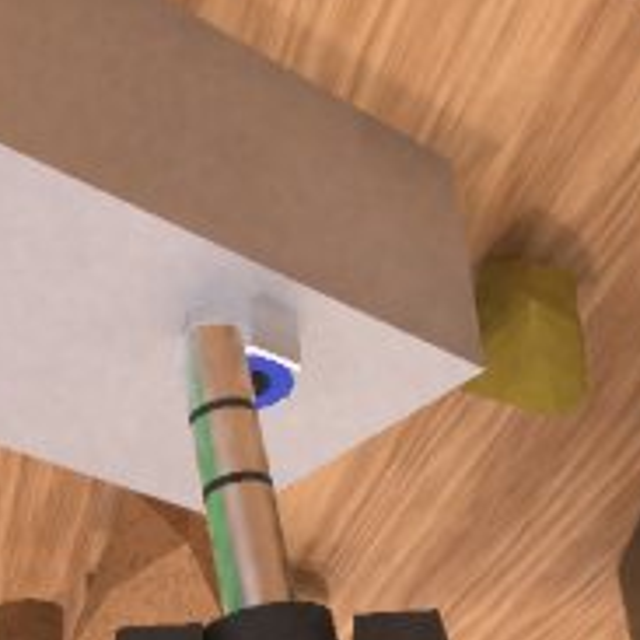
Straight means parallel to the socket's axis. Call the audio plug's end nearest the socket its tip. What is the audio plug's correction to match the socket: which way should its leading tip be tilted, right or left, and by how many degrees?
Right, 7 degrees

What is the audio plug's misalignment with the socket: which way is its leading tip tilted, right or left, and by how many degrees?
Left, 7 degrees

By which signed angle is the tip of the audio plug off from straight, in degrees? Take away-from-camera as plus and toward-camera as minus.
-2°

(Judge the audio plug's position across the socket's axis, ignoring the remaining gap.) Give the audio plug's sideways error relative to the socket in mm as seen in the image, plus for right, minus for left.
-3 mm

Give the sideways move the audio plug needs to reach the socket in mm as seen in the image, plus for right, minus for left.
+3 mm

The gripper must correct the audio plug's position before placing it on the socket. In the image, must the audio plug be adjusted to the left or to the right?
To the right

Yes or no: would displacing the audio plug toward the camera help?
No

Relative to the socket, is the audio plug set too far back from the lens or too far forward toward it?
Too far forward toward the lens, 22 mm.
